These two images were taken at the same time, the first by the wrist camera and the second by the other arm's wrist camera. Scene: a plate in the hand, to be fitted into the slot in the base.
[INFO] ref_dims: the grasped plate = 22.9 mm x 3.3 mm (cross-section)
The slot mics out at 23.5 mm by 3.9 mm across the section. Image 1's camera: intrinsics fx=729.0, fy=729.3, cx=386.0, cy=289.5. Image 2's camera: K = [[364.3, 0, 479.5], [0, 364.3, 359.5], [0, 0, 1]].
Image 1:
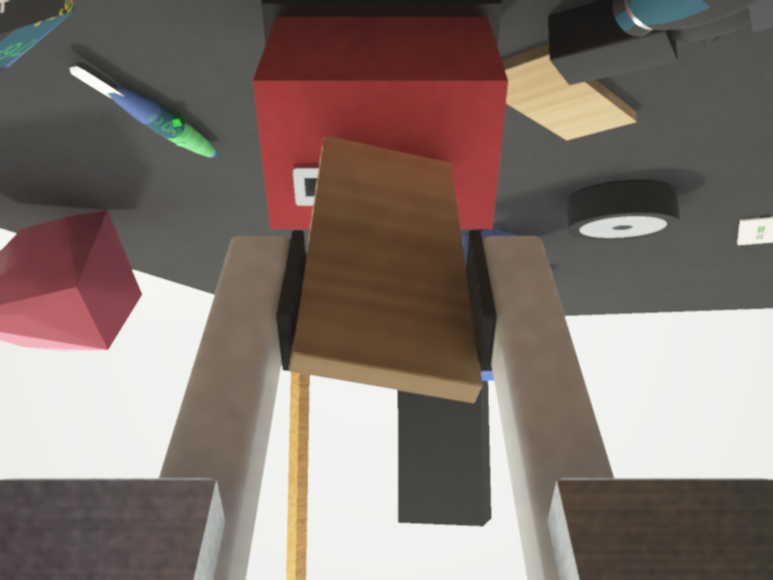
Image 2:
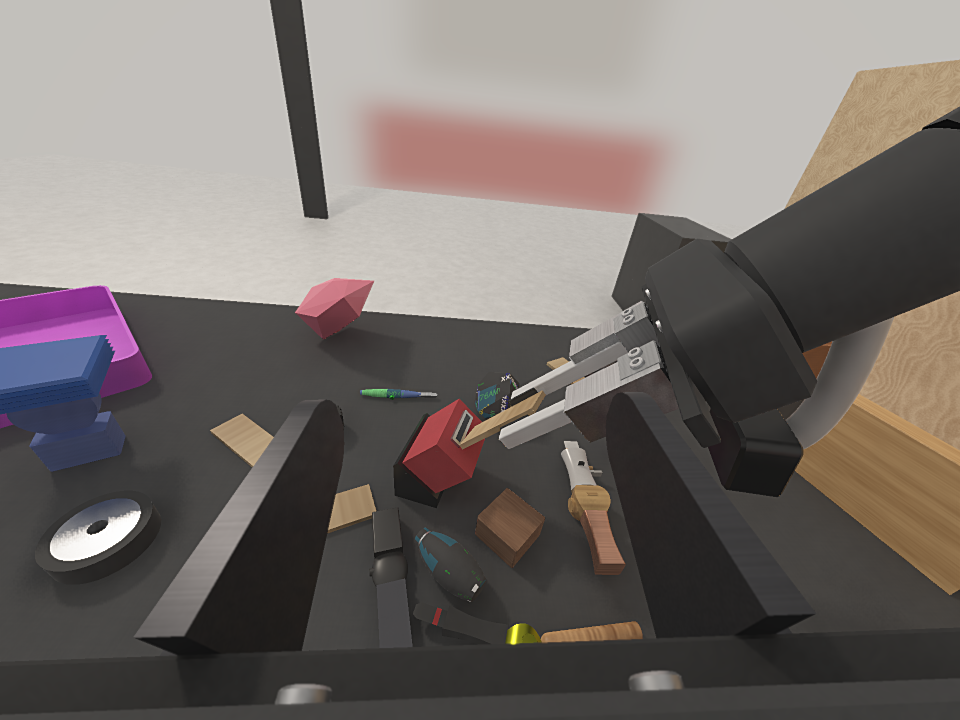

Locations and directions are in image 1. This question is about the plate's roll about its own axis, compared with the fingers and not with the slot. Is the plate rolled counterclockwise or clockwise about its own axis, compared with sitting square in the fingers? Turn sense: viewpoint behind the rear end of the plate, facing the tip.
Clockwise
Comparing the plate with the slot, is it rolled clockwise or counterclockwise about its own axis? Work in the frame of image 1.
Clockwise
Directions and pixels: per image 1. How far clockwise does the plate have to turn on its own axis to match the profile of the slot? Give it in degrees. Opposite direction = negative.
-13.7
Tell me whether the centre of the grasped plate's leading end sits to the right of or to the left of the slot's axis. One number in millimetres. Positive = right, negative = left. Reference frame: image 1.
3.0
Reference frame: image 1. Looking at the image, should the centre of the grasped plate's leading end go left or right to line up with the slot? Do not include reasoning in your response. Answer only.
Left
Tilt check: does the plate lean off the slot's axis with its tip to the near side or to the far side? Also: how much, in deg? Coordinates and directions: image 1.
0.0°
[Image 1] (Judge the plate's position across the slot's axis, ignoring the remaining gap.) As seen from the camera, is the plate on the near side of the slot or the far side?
near
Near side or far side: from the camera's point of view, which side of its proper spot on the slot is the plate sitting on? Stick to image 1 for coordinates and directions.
Near side
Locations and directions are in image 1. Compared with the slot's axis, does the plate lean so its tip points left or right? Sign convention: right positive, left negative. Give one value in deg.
0.0
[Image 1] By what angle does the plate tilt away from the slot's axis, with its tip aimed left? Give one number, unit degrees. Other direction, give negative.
0.0
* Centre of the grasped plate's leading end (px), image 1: (386, 157)
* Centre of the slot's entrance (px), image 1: (369, 187)
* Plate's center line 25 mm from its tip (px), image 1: (386, 237)
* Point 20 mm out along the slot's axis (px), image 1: (366, 251)
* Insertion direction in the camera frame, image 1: [0.00, -0.62, 0.78]
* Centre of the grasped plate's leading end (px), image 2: (468, 437)
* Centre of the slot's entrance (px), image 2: (463, 427)
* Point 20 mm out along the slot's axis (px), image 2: (486, 414)
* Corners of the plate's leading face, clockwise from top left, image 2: (474, 426), (477, 430), (462, 449), (459, 445)
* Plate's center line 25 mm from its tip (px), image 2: (498, 422)
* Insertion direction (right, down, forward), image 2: [-0.71, 0.47, 0.52]
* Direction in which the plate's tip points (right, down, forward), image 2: [-0.71, 0.47, 0.52]
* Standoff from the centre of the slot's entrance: 0.1 mm
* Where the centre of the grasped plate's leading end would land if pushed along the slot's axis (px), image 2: (468, 437)
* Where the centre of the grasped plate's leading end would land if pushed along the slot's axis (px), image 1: (386, 156)
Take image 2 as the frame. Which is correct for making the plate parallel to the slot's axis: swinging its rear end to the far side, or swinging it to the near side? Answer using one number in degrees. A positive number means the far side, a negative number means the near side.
0.0
